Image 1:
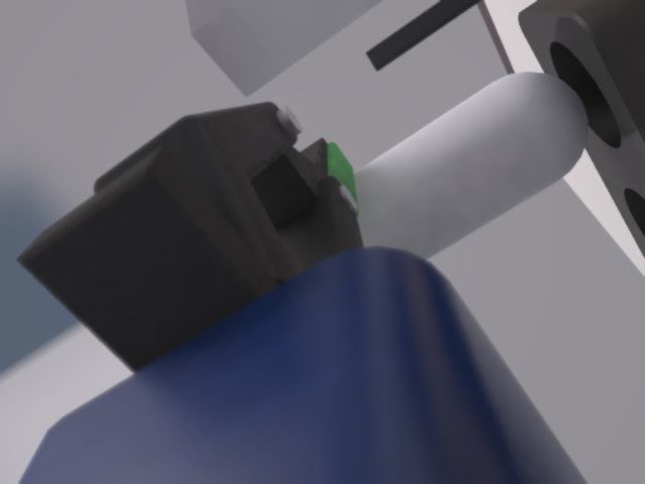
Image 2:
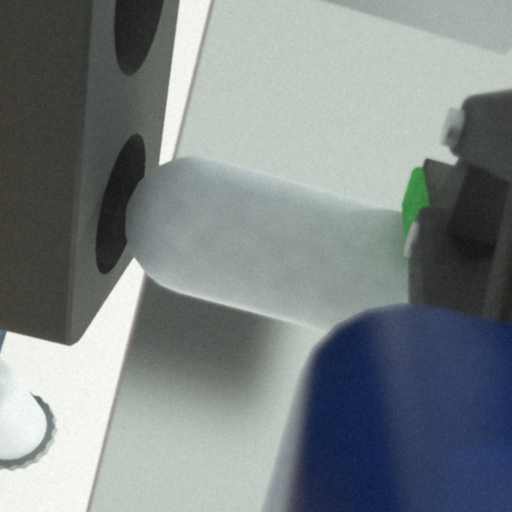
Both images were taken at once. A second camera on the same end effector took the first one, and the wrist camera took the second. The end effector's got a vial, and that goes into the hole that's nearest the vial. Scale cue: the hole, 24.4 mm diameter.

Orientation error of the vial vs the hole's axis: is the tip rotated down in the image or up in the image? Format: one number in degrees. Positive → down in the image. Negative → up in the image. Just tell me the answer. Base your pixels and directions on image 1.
-1
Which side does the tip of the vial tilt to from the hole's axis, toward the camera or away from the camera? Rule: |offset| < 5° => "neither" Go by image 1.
neither
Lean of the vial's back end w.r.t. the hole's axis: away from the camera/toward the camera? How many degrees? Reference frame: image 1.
Toward, 1°
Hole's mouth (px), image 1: (584, 95)
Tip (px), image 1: (577, 99)
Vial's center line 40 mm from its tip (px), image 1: (402, 208)
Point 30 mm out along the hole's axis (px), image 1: (449, 178)
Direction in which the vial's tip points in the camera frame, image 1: [0.83, -0.52, -0.21]
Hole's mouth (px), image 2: (122, 204)
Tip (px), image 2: (130, 207)
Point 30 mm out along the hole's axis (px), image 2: (295, 250)
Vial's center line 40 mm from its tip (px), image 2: (358, 270)
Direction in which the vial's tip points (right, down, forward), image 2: [-0.96, -0.26, -0.08]
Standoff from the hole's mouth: 1.5 mm
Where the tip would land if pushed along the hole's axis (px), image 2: (122, 205)
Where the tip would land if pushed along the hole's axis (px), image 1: (584, 95)
